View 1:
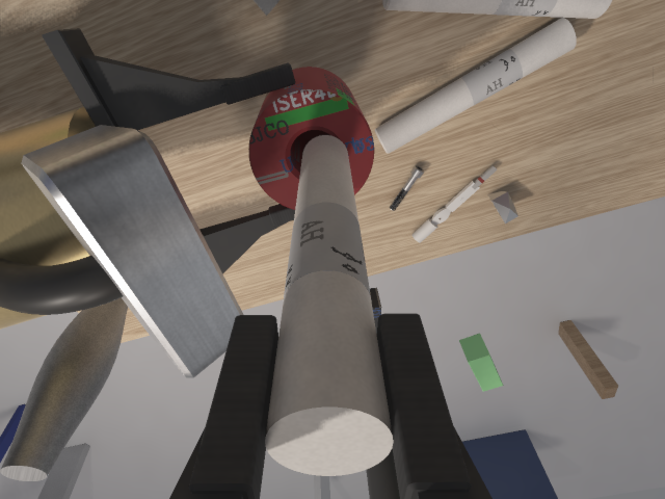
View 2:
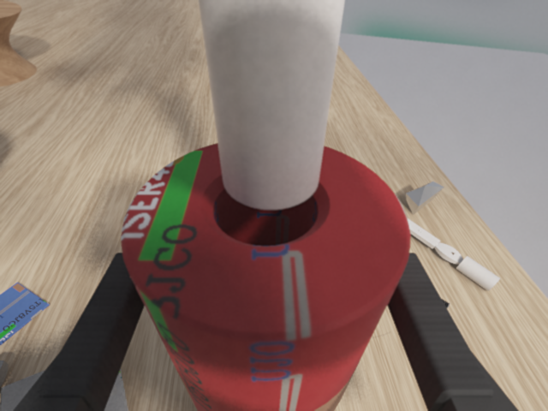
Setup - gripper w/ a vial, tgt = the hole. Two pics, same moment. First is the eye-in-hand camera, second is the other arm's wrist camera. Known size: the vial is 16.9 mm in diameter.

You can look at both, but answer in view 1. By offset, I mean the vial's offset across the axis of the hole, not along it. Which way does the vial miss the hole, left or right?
right
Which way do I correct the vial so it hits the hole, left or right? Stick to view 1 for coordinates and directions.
left
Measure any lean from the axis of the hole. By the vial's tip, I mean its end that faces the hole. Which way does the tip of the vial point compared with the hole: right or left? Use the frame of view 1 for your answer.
Right
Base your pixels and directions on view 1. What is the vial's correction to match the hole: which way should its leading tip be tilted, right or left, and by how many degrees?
Left, 3 degrees
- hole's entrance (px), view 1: (314, 156)
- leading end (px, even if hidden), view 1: (325, 157)
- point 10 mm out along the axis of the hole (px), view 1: (315, 166)
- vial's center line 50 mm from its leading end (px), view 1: (326, 224)
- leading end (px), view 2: (270, 180)
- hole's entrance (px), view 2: (265, 198)
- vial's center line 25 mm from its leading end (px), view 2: (271, 22)
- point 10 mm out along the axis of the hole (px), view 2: (265, 148)
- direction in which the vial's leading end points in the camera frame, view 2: [0.01, 0.72, 0.70]
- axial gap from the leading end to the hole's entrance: 1 mm
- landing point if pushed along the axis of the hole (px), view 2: (270, 185)
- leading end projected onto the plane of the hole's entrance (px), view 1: (325, 155)
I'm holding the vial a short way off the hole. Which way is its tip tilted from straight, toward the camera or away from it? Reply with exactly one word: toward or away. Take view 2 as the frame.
away
